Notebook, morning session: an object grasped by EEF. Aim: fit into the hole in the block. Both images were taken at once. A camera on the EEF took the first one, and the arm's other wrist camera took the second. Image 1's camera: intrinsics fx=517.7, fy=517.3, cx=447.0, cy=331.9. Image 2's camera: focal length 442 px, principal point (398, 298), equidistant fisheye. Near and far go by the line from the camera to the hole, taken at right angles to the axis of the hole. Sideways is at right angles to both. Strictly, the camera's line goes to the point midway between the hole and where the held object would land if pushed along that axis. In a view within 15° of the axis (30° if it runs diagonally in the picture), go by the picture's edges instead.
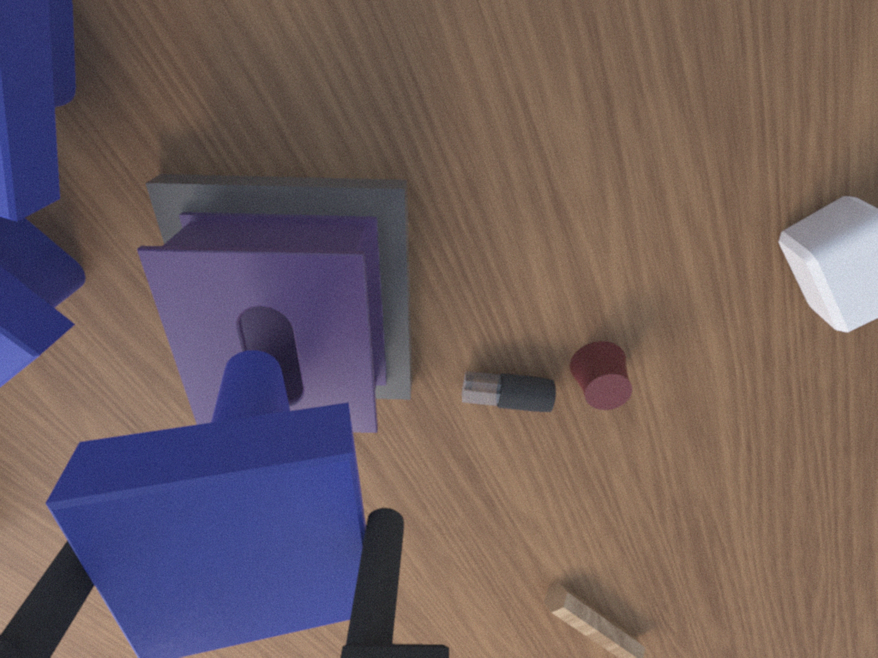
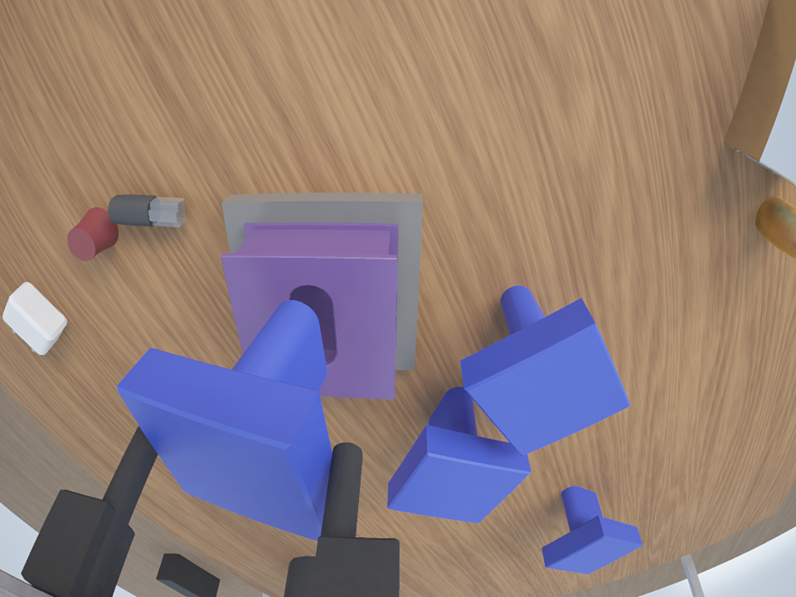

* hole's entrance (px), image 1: (271, 359)
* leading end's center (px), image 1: (261, 403)
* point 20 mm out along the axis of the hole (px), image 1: (251, 400)
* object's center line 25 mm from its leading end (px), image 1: (253, 460)
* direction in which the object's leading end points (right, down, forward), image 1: [-0.22, -0.50, 0.84]
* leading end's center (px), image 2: (303, 343)
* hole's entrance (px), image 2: (312, 329)
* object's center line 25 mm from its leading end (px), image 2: (272, 393)
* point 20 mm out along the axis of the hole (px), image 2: (303, 363)
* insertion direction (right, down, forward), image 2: [0.02, -0.55, 0.83]
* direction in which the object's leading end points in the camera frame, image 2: [0.26, -0.58, 0.78]
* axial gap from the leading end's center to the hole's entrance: 15 mm
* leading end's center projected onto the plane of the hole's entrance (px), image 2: (310, 318)
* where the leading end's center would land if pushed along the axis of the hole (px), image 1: (275, 372)
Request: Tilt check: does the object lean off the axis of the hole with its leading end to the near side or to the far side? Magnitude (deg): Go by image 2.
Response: 7 deg to the near side
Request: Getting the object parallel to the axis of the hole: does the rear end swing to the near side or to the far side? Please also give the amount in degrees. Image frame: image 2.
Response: 7 deg to the near side
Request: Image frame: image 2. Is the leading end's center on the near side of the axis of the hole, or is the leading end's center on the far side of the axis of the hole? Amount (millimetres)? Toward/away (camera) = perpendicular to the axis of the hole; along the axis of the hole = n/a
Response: 5 mm to the near side
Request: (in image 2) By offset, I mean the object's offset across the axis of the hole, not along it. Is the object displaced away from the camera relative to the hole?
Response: No
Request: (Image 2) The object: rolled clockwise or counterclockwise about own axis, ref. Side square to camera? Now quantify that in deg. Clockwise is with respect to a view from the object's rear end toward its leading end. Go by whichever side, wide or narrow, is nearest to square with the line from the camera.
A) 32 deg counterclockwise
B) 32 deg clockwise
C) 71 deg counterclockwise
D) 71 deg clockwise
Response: A
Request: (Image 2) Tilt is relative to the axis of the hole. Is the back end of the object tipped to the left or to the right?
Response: left
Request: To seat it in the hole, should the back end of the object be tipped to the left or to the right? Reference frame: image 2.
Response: right
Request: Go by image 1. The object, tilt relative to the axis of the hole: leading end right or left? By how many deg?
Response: 10 deg left
